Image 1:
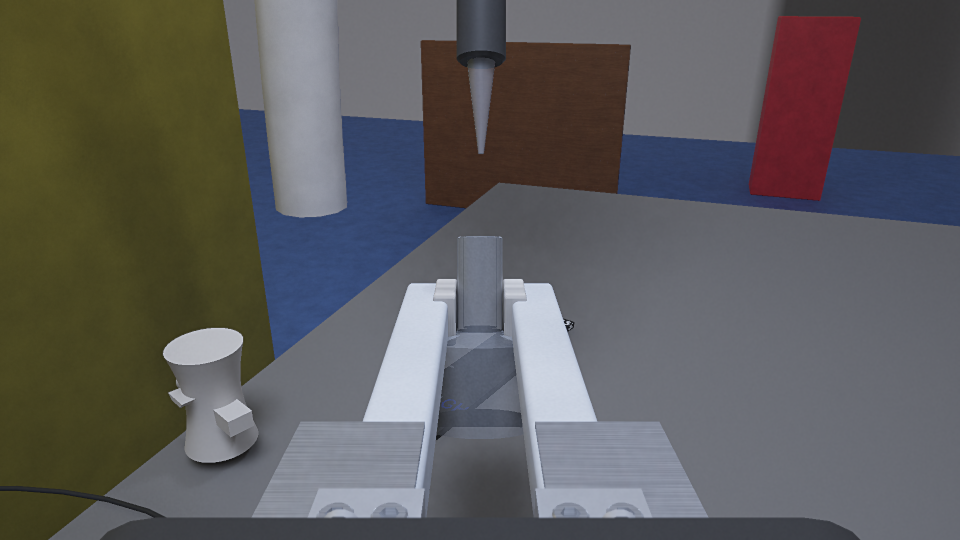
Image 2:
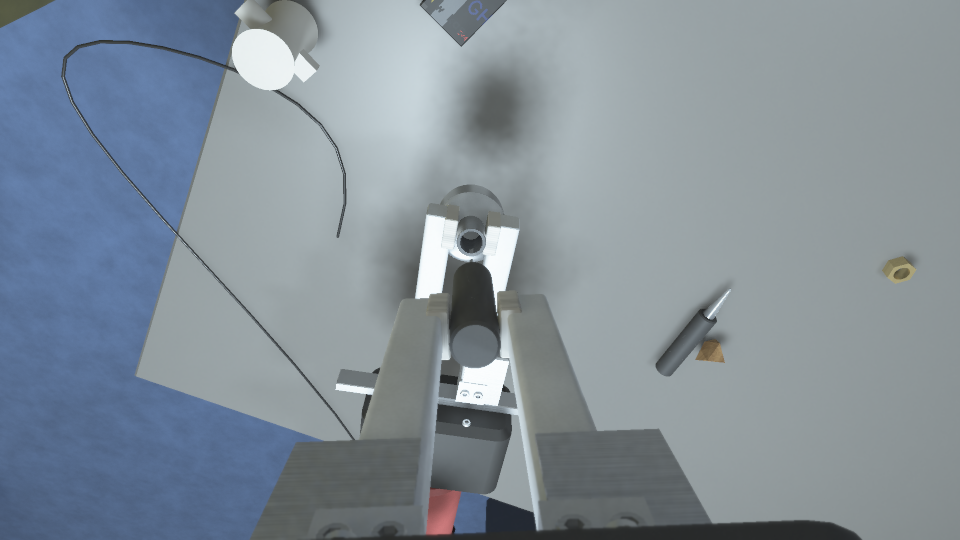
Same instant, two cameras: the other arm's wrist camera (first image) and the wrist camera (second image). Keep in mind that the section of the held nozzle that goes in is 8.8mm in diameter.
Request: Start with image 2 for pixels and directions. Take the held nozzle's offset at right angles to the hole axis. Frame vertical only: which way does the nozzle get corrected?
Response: Toward the top
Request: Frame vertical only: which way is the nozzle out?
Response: Toward the bottom
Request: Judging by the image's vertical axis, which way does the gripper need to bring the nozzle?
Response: Up
